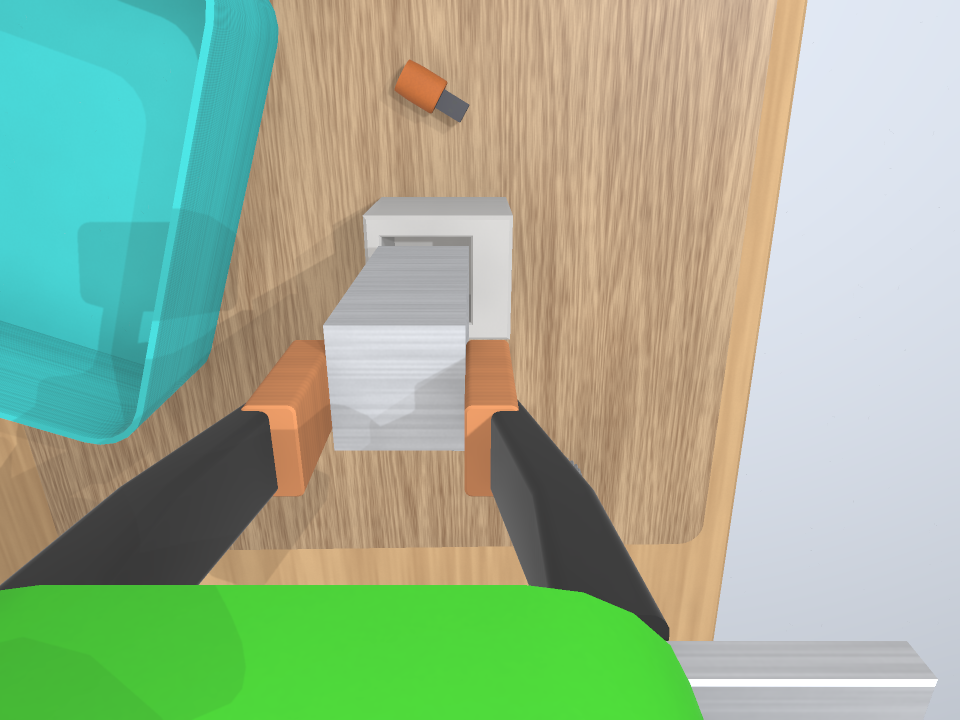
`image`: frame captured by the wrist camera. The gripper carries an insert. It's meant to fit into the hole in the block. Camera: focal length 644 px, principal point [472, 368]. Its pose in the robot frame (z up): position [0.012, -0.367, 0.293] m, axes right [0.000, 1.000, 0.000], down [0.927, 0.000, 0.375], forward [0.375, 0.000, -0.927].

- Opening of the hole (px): [427, 281]
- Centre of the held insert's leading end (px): [424, 290]
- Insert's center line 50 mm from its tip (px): [412, 335]
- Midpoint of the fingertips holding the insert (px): [401, 377]
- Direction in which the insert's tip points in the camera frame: [0.00, -0.38, 0.93]

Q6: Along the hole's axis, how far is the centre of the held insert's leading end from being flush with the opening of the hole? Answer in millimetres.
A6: Can't tell exactly from nearly end-on: about 0 to 21 mm. A look from the side would help.
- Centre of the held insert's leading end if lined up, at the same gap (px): [424, 290]
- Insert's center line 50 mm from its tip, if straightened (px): [413, 335]
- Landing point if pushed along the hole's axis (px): [427, 281]

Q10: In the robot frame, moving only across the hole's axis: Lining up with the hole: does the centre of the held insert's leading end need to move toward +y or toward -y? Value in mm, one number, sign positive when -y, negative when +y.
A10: 0.0

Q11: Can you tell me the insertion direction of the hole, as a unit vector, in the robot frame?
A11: [0.00, 0.00, -1.00]

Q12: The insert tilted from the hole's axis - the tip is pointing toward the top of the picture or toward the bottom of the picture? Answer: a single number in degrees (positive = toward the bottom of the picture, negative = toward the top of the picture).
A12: 0.0

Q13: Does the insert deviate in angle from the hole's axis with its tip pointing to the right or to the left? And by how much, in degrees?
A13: Right, 0.2°

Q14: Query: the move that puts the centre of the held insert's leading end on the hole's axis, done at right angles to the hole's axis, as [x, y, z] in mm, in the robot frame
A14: [0.0, 0.0, 0.0]
